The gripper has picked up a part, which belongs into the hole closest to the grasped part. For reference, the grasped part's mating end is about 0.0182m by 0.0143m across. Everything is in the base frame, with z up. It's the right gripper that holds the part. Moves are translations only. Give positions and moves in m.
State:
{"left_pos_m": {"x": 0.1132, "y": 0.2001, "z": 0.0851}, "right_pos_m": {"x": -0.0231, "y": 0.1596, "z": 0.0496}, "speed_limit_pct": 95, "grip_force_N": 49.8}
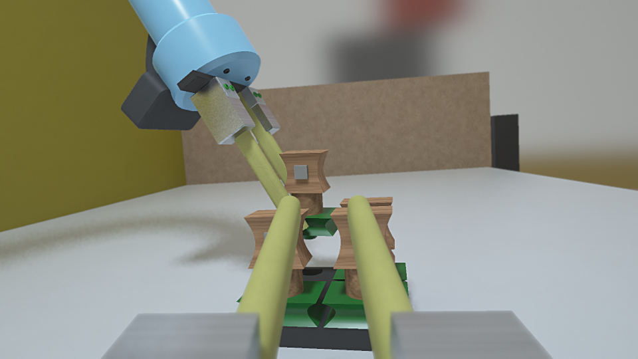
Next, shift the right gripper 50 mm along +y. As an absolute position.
{"x": -0.0231, "y": 0.2096, "z": 0.0496}
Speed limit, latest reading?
95%
